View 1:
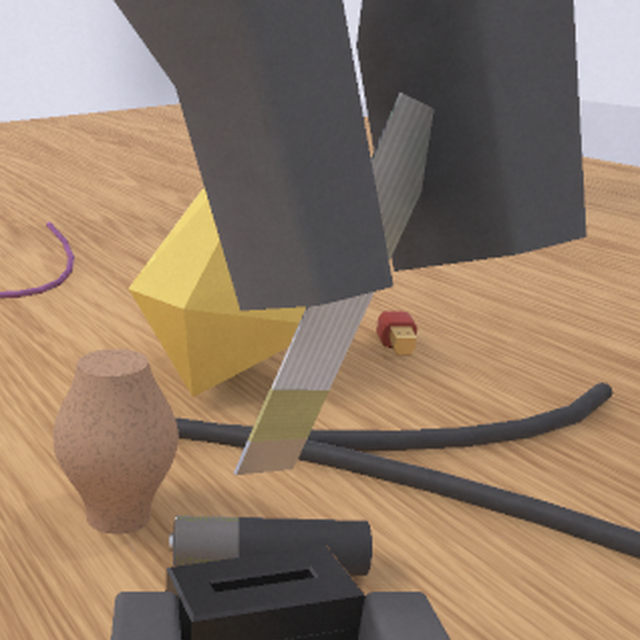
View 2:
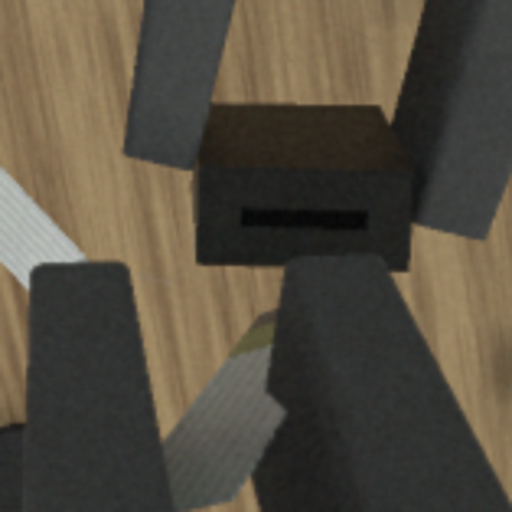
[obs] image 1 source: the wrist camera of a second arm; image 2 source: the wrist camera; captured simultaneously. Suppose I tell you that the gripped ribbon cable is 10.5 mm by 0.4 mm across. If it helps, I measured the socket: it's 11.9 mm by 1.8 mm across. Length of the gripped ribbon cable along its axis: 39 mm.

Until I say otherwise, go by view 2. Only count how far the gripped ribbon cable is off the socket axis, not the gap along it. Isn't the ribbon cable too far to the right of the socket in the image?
No
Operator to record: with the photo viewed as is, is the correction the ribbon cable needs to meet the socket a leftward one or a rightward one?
Rightward
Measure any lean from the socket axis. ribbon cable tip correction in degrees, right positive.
-19.1
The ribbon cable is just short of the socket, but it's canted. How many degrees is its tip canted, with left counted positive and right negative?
-19.1°
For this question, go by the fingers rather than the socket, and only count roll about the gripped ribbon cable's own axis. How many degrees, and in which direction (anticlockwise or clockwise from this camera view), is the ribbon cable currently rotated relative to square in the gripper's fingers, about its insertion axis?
28.1°, anticlockwise
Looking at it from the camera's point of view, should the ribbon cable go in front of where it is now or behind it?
front
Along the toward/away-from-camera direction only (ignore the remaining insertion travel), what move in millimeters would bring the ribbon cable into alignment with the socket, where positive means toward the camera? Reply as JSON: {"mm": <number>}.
{"mm": 2.6}
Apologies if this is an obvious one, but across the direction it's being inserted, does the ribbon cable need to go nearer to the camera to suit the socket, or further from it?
nearer
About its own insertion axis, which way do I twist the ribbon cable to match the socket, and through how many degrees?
Clockwise, through 28.0 degrees.
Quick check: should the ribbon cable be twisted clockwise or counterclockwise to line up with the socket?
clockwise
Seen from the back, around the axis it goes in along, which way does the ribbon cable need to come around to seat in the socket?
Clockwise
